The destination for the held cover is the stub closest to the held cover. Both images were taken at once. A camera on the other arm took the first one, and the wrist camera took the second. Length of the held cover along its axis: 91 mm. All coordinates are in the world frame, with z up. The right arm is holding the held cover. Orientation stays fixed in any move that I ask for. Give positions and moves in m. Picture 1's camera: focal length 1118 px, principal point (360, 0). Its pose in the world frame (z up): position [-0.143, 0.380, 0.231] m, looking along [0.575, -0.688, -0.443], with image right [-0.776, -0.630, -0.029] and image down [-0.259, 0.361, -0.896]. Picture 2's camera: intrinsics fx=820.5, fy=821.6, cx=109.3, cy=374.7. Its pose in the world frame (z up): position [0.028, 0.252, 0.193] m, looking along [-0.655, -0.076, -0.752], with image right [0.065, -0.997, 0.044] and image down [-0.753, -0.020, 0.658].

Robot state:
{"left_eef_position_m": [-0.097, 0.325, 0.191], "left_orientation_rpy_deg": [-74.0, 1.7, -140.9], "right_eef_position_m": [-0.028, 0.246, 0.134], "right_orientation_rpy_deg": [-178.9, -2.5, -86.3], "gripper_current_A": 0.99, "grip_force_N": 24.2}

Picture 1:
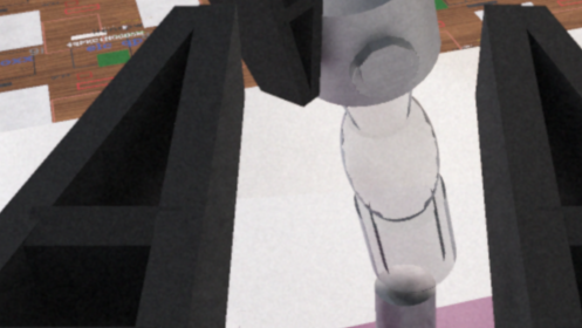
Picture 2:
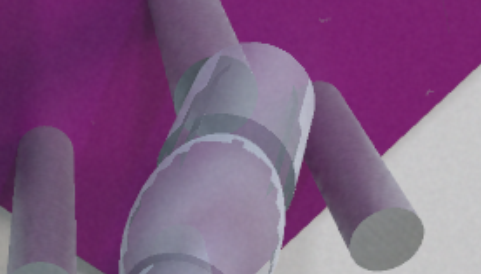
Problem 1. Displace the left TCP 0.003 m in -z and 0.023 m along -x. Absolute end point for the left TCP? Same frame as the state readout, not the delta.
[-0.120, 0.325, 0.188]
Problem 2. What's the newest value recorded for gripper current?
0.99 A
